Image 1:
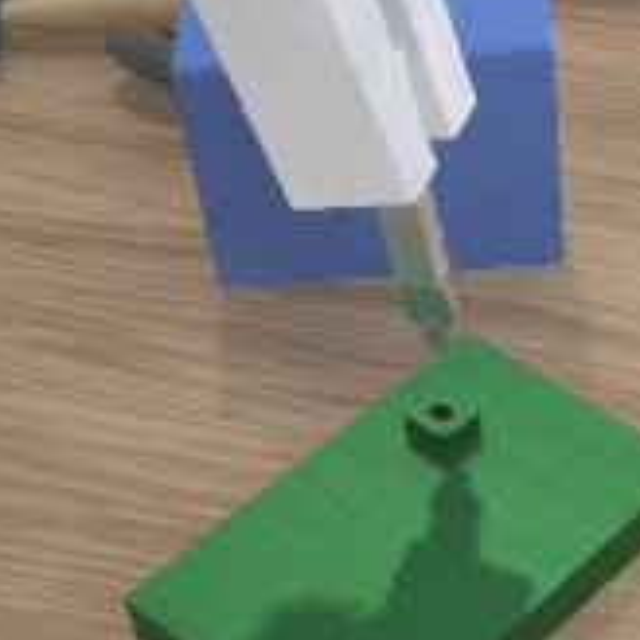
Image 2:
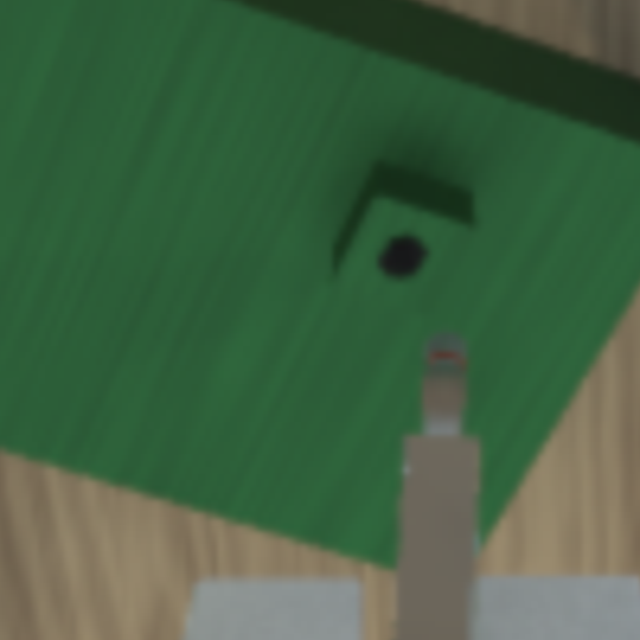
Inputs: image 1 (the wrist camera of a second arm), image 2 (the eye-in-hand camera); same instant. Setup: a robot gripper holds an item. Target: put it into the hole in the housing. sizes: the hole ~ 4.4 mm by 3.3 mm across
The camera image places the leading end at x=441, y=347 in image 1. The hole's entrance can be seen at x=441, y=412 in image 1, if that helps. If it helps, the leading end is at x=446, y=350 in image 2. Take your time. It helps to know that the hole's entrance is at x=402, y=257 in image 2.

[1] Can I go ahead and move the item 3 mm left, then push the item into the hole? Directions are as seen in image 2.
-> Not yet. Swing the item's back end 3° right and 5° away from the camera, pivoting on its leading end. Turn it 23° clockwise, as seen from its back end. Then make that move, and slide it straight in.

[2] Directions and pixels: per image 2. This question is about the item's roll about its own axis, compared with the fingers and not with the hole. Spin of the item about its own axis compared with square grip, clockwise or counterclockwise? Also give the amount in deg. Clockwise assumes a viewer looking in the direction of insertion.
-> Unclear from this view: somewhere between 24° clockwise and 11° counterclockwise. I'd look again from closer, or from another side.
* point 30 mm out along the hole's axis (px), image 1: x=423, y=264
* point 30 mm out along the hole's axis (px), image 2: x=406, y=542
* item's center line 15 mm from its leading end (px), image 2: x=441, y=482
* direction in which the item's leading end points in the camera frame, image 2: [0.07, -0.46, 0.88]
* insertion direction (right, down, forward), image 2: [0.02, -0.54, 0.84]
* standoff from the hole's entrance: 11 mm
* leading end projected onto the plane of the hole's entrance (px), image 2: x=442, y=255
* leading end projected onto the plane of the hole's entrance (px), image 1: x=447, y=399

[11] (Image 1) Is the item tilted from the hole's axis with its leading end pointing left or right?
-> right

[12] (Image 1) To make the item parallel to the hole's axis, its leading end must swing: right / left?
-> left

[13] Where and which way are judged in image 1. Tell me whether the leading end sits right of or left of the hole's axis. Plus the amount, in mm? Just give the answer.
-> right, 1 mm
